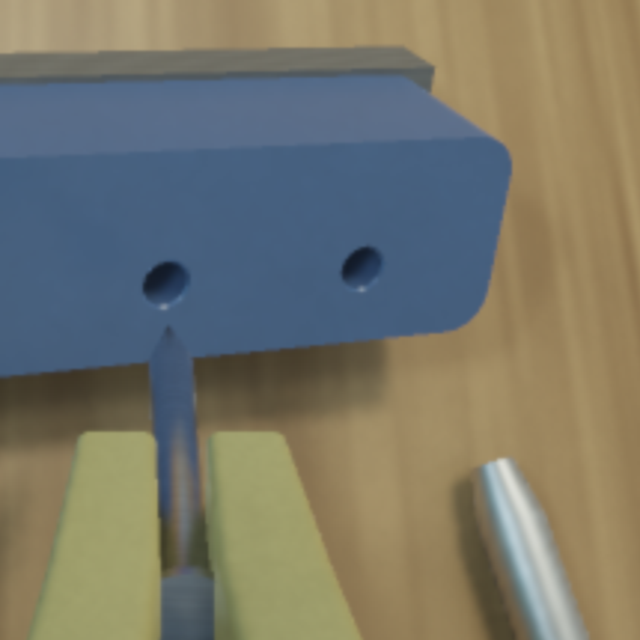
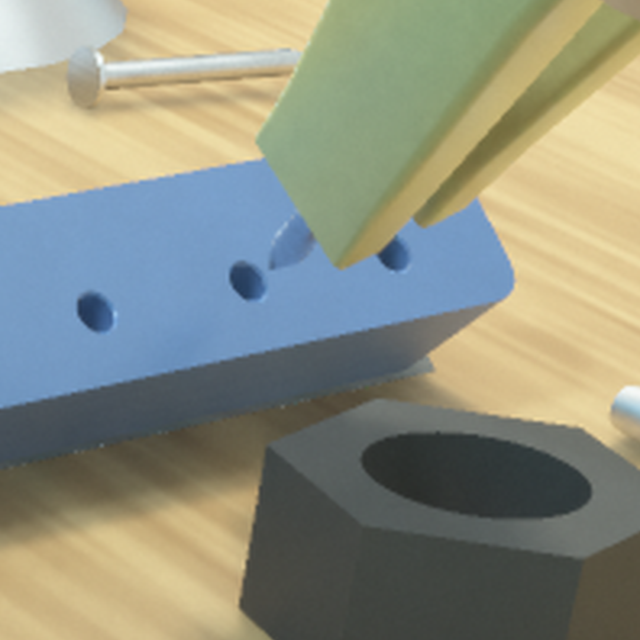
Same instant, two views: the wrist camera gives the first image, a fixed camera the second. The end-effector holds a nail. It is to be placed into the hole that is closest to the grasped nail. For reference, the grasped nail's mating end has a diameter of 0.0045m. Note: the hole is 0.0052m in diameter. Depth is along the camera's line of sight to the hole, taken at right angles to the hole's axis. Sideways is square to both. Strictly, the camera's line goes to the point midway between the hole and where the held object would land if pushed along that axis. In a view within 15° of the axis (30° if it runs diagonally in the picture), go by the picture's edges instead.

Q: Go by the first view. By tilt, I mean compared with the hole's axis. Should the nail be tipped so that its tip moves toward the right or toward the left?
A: Its tip should move toward the left.

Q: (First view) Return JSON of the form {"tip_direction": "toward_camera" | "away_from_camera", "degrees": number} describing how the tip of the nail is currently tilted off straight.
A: {"tip_direction": "away_from_camera", "degrees": 13}

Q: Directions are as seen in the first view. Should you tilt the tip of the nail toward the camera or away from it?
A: toward
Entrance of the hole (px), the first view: x=166, y=285
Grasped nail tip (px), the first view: x=169, y=328
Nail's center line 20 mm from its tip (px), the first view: x=175, y=442
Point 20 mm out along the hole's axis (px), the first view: x=248, y=382
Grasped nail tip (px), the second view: x=272, y=267
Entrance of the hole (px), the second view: x=248, y=281
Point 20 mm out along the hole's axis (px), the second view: x=351, y=200
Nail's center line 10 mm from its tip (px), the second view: x=298, y=237
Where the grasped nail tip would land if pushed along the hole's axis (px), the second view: x=239, y=294
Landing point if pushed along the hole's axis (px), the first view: x=144, y=297

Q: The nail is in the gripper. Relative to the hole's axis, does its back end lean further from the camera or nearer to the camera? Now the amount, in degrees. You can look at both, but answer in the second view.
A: Nearer, 21 deg

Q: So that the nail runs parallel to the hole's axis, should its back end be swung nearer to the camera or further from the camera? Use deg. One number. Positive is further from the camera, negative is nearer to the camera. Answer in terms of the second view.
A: 21
